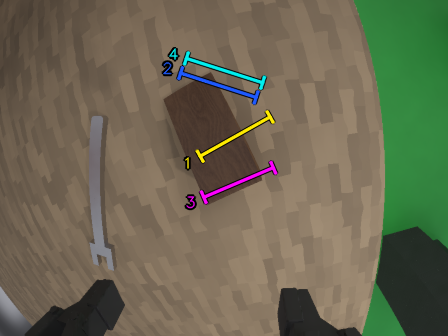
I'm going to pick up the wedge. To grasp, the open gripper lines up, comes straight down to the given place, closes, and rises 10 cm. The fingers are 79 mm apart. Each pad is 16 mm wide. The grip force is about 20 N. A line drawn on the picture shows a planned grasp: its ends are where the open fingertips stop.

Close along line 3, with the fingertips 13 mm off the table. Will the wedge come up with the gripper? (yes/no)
yes
